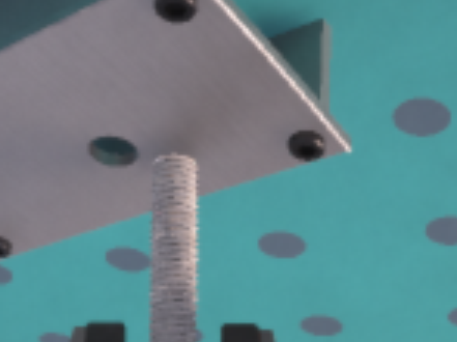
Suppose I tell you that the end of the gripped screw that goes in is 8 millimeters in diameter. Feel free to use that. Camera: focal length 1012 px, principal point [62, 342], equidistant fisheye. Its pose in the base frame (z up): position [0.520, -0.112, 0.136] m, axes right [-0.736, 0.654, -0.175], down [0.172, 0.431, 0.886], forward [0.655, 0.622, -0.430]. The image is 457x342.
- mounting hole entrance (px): [112, 151]
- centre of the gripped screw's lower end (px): [174, 164]
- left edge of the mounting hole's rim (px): [87, 147]
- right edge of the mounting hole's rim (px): [138, 156]
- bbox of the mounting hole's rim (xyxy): [87, 136, 138, 166]
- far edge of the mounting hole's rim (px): [111, 166]
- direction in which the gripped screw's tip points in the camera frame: [0.05, -0.96, 0.29]
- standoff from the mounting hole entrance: 2.5 mm
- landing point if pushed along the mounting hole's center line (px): [176, 152]
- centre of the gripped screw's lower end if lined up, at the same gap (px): [110, 162]
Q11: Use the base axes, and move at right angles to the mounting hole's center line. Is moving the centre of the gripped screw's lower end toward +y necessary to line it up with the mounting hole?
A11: no
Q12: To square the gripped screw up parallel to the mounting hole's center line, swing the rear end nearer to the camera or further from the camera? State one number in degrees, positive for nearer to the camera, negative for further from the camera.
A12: 8.8
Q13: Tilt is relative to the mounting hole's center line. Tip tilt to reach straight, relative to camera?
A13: 8.8° away from the camera.
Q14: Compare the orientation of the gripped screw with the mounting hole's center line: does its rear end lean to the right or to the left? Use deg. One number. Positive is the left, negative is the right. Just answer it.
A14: -7.5
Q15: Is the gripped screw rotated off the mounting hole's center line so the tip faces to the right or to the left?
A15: left
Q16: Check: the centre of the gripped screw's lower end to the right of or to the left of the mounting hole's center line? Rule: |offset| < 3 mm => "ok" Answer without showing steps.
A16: right
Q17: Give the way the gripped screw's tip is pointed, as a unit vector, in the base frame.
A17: [-0.01, -0.20, -0.98]
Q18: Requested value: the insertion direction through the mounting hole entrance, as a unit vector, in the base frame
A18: [0.00, 0.00, -1.00]
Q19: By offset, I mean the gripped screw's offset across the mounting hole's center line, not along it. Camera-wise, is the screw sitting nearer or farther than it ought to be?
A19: nearer
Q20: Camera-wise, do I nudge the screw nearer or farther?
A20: farther
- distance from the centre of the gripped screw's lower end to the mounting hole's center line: 11.3 mm
